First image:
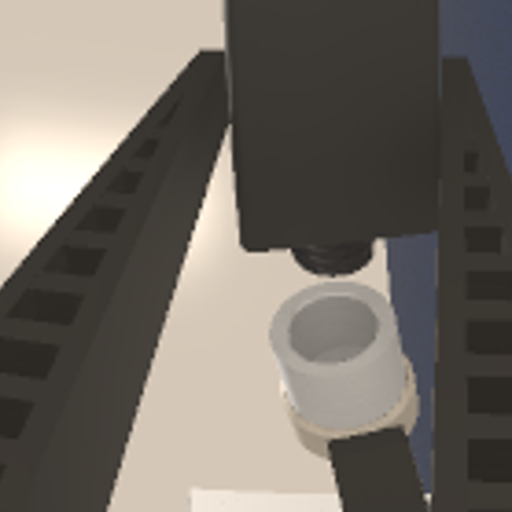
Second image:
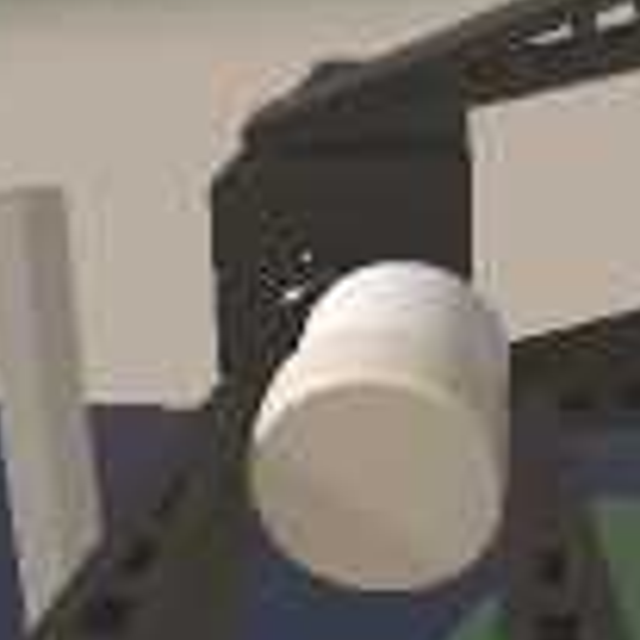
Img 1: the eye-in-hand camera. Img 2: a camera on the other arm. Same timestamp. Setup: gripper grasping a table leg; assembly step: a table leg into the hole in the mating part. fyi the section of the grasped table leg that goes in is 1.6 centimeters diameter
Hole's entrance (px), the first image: [332, 326]
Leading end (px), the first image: [333, 251]
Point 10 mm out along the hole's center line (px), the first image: [323, 291]
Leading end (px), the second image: [330, 341]
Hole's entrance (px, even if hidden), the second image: [406, 356]
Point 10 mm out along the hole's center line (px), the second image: [416, 317]
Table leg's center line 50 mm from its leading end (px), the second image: [364, 226]
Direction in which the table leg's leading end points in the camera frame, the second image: [0.03, 0.27, -0.96]
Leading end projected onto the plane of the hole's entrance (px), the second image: [318, 379]
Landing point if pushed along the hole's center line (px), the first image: [340, 284]

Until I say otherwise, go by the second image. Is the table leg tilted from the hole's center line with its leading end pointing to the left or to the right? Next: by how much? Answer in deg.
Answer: Right, 1°

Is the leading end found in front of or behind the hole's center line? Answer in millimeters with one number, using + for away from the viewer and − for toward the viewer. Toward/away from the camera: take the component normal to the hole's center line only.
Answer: 6

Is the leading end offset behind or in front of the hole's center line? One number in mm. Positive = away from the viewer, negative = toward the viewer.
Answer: 6

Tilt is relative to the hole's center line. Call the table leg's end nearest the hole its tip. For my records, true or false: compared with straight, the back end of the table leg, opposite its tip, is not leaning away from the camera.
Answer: False

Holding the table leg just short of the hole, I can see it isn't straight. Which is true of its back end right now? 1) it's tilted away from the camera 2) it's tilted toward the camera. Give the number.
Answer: 1

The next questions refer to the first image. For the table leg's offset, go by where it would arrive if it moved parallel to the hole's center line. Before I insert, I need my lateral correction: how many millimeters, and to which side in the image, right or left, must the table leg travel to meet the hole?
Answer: 3 mm, left

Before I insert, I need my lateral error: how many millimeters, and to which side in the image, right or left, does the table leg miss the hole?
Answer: 3 mm, right
